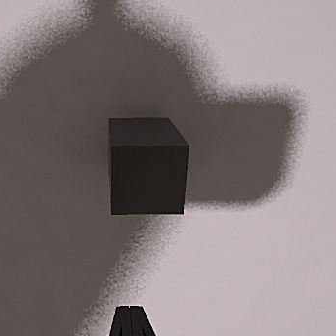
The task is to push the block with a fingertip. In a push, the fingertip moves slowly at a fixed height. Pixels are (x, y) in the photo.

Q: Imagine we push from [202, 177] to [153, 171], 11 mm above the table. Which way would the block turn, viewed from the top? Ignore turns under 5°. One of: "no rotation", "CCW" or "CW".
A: CW
